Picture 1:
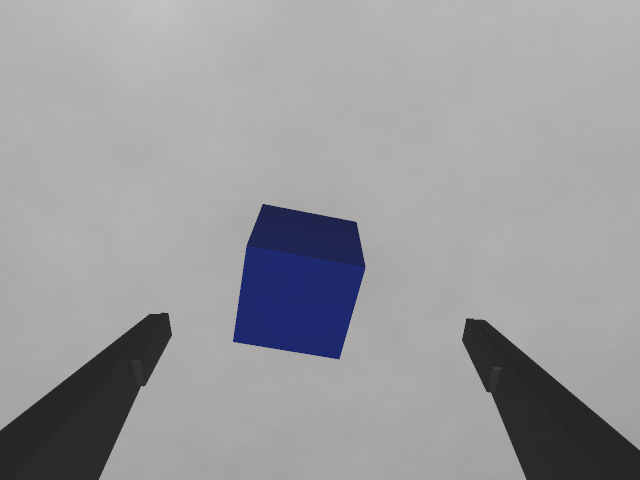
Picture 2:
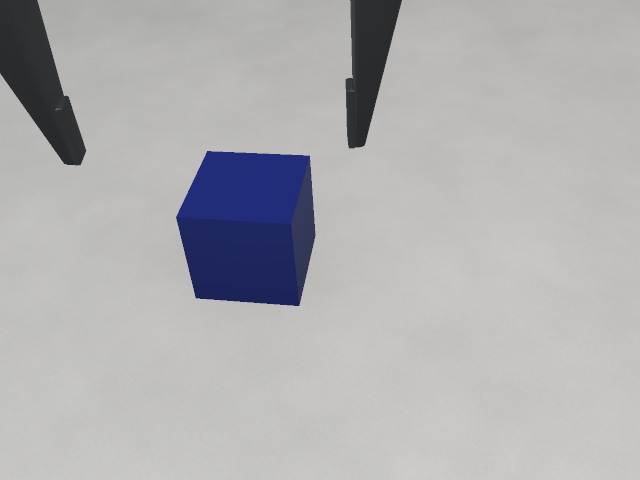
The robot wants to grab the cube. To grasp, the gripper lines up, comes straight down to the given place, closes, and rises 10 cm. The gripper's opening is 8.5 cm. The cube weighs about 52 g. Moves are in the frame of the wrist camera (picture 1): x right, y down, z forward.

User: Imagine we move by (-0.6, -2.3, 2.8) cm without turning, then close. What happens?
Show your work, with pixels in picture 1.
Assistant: Open fingertips: (180, 244) and (418, 248)
Their height above the table: 2.3 cm
Way in: clear.
The fingers overlap it by 1.6 cm from their tips.
Width at the pads: 3.9 cm
Once gripped, the pads press on it about 5° from head-on.
Weight: about 52 g
Center of mass: (299, 277), 1.6 cm horizontally from the middle of where it's gripped
The pads can hold that.
Answer: It's held firmly, and lifts cleanly.
